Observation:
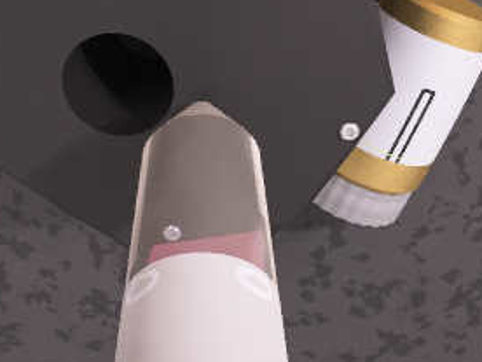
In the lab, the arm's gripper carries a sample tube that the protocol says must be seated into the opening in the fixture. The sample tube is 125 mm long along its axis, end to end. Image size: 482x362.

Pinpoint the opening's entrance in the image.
(117, 85)
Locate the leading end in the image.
(201, 112)
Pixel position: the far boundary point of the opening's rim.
(100, 131)
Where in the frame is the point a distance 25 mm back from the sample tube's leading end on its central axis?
(201, 174)
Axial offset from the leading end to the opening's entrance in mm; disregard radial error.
3.9 mm
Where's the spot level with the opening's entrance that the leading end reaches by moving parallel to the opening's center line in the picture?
(202, 105)
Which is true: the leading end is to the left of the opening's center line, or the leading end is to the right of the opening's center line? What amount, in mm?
19.3 mm right
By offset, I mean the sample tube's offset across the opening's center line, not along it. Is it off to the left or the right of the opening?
right
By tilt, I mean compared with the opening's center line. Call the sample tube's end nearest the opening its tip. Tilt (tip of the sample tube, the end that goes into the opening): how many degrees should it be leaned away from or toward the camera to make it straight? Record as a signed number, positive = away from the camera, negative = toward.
4.5°
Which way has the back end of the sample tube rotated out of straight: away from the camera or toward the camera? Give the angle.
Away from the camera, 4.5°
